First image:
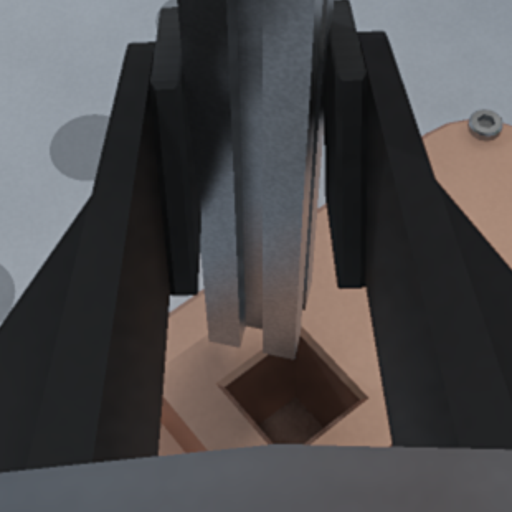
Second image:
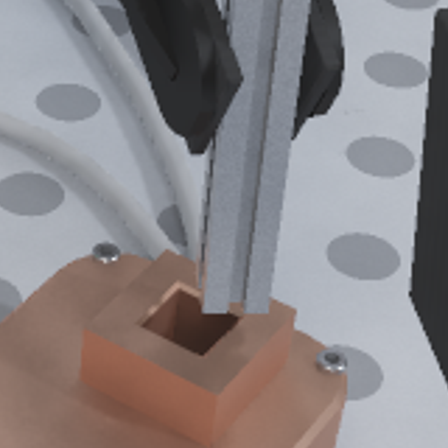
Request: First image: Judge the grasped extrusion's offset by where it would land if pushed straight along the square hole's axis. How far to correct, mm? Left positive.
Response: -3.7 mm

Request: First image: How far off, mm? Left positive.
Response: 3.7 mm

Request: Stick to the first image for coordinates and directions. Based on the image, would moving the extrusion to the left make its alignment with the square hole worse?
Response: Yes

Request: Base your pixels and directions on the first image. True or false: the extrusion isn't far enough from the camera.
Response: False

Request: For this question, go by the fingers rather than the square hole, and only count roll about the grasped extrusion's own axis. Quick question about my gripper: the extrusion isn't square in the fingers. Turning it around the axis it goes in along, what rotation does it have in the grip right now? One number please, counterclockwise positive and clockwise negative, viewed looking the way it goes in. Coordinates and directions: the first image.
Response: -15°

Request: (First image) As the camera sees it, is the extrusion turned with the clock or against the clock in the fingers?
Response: with

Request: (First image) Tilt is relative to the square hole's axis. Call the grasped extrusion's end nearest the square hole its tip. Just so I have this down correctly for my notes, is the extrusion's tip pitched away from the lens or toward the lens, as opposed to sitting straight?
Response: Away

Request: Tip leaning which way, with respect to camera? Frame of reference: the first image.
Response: Away from the camera.
